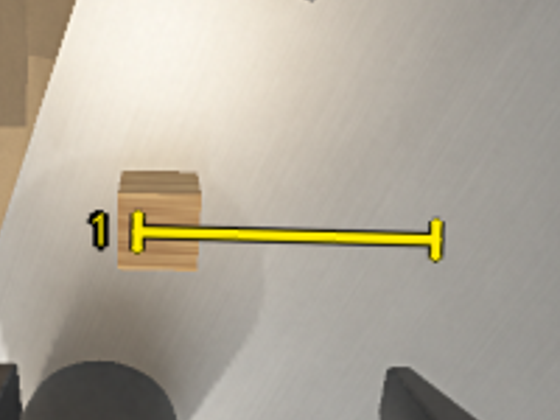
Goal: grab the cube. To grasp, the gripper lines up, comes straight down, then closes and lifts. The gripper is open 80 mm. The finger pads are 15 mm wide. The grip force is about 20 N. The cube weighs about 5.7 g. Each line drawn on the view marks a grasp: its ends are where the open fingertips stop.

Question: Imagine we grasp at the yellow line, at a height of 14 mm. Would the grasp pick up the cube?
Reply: No
